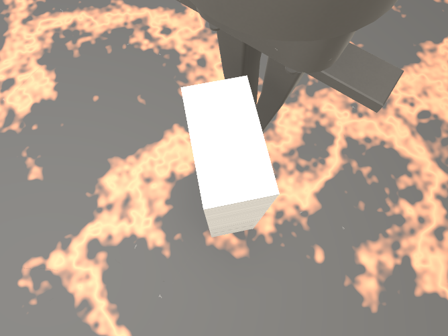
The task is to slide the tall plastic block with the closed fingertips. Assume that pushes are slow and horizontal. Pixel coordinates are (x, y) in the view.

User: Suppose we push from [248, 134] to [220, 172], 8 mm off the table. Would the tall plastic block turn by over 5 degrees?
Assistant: Yes
